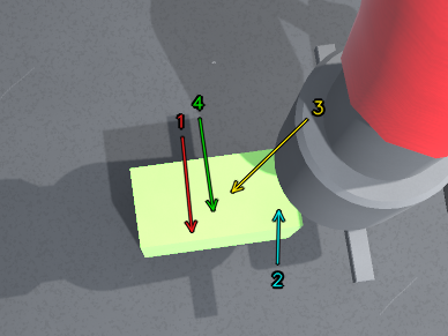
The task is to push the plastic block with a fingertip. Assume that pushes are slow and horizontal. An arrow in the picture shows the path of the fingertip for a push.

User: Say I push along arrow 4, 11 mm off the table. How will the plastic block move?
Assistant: It slides along with almost no turn.
